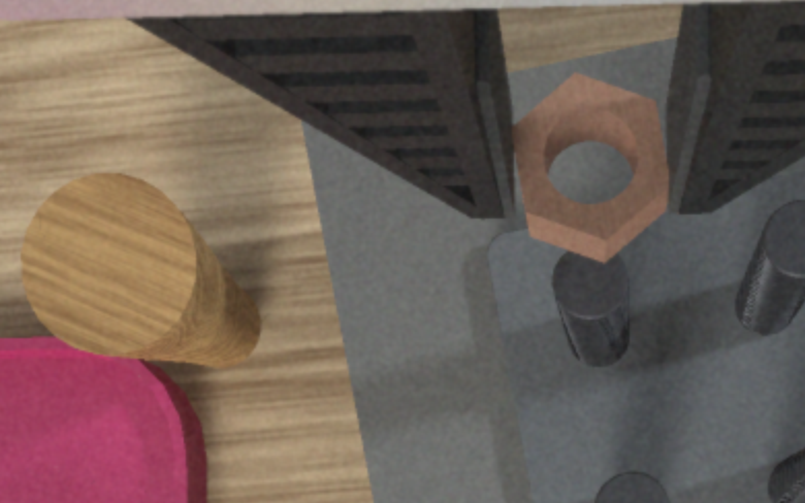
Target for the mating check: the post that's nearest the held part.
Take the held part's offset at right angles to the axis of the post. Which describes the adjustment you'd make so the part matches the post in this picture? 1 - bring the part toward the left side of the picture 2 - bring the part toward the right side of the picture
1
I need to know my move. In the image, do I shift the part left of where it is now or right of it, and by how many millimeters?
Left of it, 1.4 mm
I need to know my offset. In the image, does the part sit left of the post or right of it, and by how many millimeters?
Right of it, 1.4 mm
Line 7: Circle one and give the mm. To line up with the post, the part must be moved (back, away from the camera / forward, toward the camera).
Forward, toward the camera, 8.3 mm
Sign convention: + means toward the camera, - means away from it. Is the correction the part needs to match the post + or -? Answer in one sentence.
The correction is +.
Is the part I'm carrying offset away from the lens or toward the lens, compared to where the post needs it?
It's offset away from the lens.
